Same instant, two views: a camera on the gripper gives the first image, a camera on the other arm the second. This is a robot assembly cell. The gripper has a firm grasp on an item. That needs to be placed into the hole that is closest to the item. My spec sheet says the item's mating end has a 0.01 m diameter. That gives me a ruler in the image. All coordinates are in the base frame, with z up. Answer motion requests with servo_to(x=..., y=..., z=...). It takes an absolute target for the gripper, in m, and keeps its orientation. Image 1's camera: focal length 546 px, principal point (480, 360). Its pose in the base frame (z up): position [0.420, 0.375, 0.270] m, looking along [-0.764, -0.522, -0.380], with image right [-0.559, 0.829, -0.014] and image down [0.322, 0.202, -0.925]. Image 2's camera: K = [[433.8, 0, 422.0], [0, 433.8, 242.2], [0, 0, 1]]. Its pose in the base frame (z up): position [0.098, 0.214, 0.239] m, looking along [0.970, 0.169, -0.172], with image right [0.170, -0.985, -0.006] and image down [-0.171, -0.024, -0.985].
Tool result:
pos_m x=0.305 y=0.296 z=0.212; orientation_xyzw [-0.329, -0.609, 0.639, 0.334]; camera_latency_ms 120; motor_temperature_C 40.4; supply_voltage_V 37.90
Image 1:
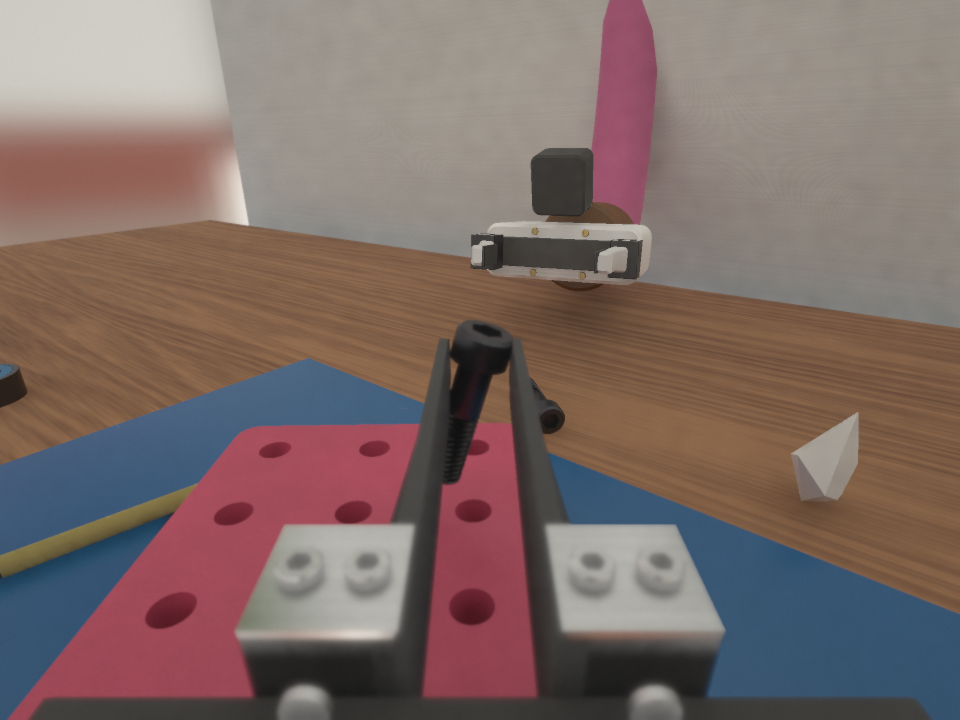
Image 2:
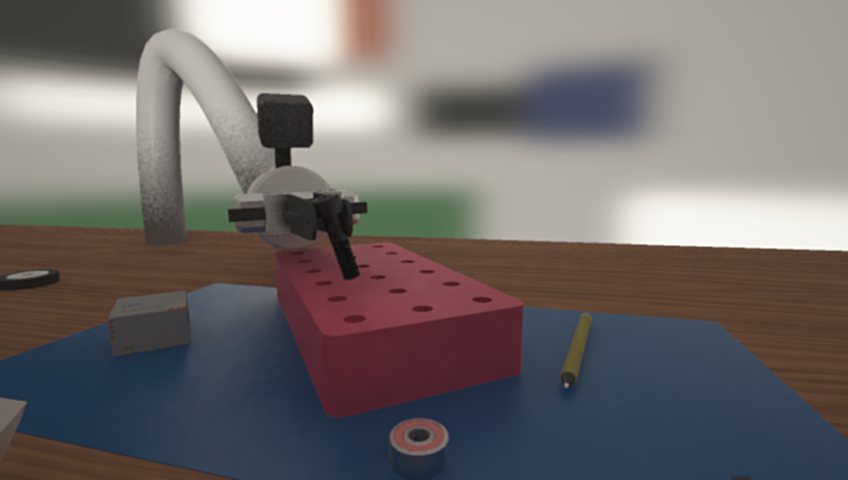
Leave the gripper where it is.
servo_to(x=0.305, y=0.296, z=0.212)
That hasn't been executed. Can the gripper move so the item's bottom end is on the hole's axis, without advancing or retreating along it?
servo_to(x=0.301, y=0.304, z=0.212)
